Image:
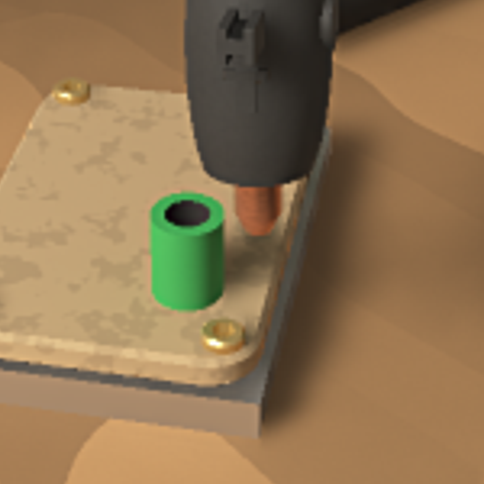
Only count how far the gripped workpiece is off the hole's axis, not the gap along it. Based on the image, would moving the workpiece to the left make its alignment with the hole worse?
No

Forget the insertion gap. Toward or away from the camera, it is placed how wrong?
Too much toward the camera

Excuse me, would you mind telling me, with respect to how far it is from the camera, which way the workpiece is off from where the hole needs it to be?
Too near the camera

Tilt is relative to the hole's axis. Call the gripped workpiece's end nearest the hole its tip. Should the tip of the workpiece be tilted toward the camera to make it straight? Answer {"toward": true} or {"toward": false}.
{"toward": false}

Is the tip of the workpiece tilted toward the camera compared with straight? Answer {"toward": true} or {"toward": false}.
{"toward": true}
